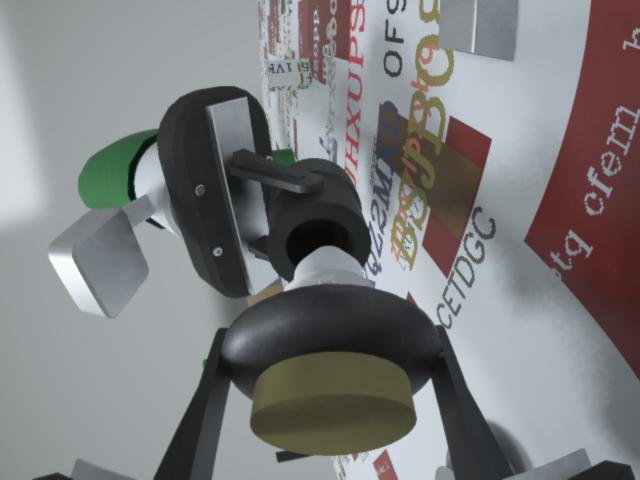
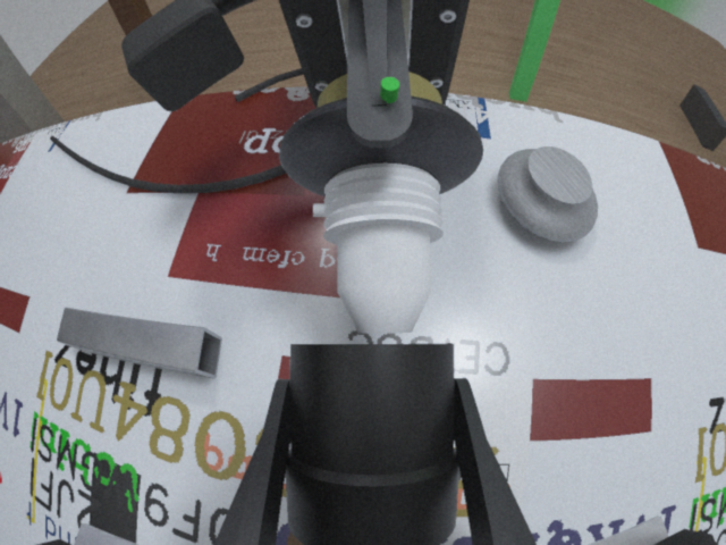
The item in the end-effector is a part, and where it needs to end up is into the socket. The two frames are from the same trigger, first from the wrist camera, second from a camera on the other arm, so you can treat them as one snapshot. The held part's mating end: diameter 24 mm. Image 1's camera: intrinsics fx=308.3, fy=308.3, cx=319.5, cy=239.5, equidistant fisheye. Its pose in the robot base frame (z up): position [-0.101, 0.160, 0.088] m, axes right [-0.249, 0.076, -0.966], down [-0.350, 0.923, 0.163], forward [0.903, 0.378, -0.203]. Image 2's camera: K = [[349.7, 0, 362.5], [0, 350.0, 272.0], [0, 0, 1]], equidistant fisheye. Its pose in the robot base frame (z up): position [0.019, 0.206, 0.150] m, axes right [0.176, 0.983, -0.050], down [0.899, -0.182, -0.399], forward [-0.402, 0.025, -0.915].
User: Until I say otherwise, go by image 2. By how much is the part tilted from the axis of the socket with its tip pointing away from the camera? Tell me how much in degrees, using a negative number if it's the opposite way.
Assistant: 4
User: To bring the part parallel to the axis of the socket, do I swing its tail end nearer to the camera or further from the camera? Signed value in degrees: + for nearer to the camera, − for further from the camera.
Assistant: -4
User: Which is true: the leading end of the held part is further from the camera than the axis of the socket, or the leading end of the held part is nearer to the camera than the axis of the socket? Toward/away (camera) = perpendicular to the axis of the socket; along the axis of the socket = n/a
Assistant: Further
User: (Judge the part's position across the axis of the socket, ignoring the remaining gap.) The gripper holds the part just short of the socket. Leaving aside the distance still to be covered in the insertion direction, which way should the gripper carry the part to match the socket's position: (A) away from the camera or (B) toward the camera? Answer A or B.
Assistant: B
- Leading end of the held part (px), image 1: (328, 261)
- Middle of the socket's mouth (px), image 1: (319, 249)
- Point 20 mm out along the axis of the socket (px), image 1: (323, 284)
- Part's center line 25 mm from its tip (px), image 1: (330, 309)
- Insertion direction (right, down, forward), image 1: [-0.07, -0.54, 0.84]
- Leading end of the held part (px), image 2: (385, 332)
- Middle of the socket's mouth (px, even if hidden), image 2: (372, 345)
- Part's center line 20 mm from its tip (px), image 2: (383, 254)
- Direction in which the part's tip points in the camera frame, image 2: [0.01, 0.99, -0.15]
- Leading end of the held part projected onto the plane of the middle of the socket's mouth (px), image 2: (385, 345)
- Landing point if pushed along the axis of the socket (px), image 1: (327, 256)
